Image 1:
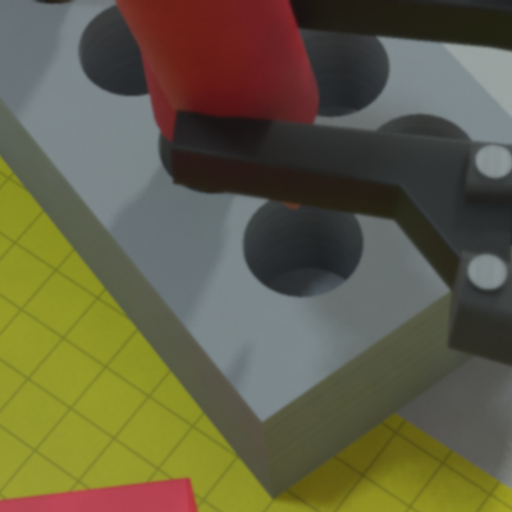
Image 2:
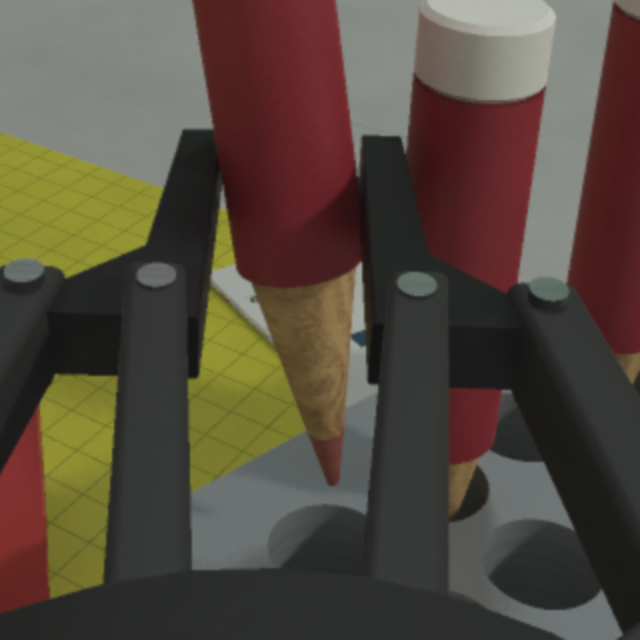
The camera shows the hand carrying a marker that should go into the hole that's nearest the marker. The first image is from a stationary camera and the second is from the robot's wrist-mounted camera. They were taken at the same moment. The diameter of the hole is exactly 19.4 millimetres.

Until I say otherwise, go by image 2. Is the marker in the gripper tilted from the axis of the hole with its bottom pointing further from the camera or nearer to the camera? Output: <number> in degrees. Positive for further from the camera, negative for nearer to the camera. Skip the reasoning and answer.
-5
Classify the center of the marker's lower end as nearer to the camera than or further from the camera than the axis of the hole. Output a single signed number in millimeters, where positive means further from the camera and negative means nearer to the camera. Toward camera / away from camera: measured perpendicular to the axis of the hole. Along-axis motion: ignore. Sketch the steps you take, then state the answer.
Image 2: bottom at (333, 482), hole at (328, 547)
Image 1: bottom at (294, 203), hole at (302, 243)
Let g be the gap along the axis, d the offset away from image 2's camera, and s the offset to the right in image 2
s ≈ 0.0 mm
In image 2 it looks 9.6 mm out along the axis: 0.72 g + 0.69 d = 9.6
In image 1 it looks -0.9 mm across the axis (right is positive): -0.98 d + 0.22 s = -0.9
Solving: g = 12.5 mm, d = 0.9 mm
Final answer: 0.9
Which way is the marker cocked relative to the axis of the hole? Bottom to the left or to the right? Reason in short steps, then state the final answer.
Bottom at (333, 482)
50 mm back along its center line: (290, 183)
If it were straight, that would be at (353, 197)
The difference has a component of 64.6 px to the left
At about 7.31 px/mm, that's 64.6 / 7.31 = 8.8 mm
Its upper end leans asin(8.8 / 50) = 10° that way, so its bottom points to the right
Final answer: Right
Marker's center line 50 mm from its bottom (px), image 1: (234, 67)
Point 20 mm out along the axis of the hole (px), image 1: (298, 178)
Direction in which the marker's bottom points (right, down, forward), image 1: [0.15, 0.28, 0.95]
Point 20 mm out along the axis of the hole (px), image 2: (335, 447)
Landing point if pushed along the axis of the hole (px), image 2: (328, 542)
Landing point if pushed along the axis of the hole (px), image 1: (297, 242)
